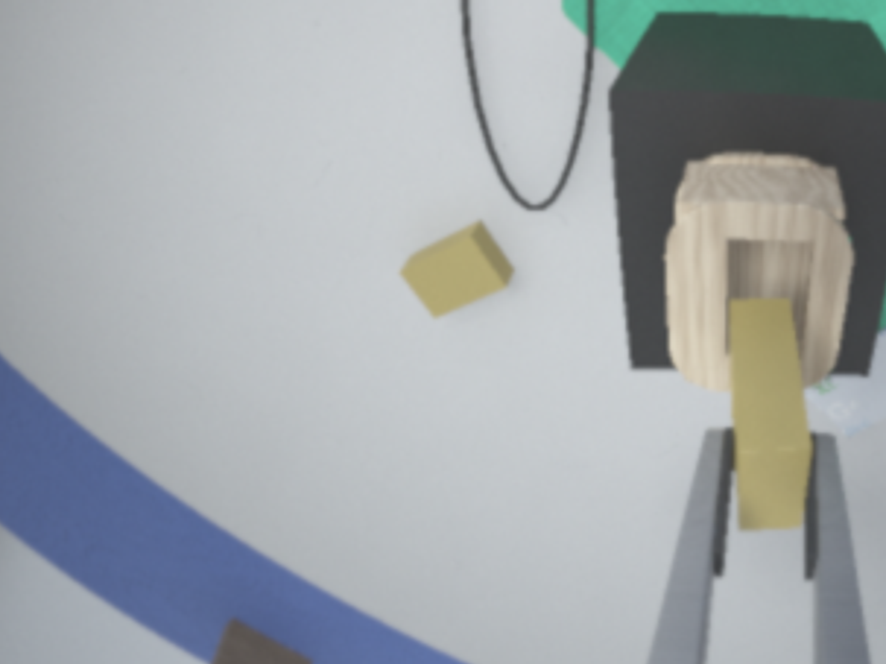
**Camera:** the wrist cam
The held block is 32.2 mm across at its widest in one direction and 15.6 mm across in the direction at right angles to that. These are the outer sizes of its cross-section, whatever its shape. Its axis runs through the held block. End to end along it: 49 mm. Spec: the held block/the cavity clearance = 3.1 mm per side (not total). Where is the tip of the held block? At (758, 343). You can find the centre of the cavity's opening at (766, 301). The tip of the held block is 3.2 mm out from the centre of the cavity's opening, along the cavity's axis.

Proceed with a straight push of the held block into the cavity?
Not yet. Swing the held block's back end 3° to the left and 4° toward the viewer, pivoting on its tip. Shift the held block 2 mm to the right and 12 mm toward the viewer. Then slide it straight in.
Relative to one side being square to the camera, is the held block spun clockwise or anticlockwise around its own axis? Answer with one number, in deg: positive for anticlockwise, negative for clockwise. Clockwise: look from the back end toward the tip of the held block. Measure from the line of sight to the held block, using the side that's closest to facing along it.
-5
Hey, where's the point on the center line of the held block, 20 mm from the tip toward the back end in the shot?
(763, 398)
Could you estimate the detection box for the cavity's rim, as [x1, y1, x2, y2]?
[724, 238, 814, 357]
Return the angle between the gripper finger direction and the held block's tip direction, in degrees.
8
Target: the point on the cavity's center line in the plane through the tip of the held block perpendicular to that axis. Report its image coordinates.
(766, 309)
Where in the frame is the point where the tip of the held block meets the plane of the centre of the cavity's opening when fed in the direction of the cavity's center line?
(758, 336)
